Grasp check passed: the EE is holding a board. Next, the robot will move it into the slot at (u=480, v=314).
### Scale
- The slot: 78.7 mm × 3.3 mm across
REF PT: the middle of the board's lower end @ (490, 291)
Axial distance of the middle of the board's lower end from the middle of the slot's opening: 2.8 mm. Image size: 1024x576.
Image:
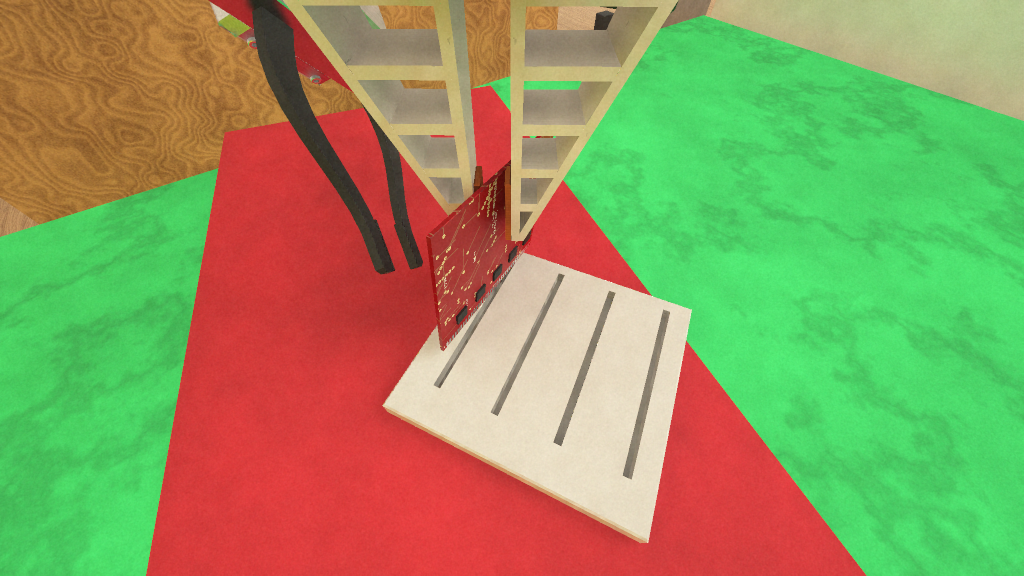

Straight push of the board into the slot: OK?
No. Swing the board's top 6.0° left, pivoting on its bottom. Turn it 6.1° counterclockwise, as seen from its top. Move the board 6 mm left and 11 mm toward the camera. Then guide it straight in.
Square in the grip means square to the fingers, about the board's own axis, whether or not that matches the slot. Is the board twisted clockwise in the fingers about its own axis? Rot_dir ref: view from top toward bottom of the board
Yes
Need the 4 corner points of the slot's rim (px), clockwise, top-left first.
(512, 257), (517, 258), (440, 388), (433, 385)
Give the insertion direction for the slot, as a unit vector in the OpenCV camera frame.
[0.00, 0.59, 0.80]
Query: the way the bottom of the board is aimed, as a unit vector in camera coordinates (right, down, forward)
[-0.11, 0.58, 0.81]
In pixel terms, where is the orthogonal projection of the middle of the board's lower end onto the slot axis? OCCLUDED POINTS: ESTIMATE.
(480, 311)
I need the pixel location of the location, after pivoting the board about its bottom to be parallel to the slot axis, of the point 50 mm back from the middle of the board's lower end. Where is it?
(484, 212)
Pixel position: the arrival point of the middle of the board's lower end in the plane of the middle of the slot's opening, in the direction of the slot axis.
(490, 294)
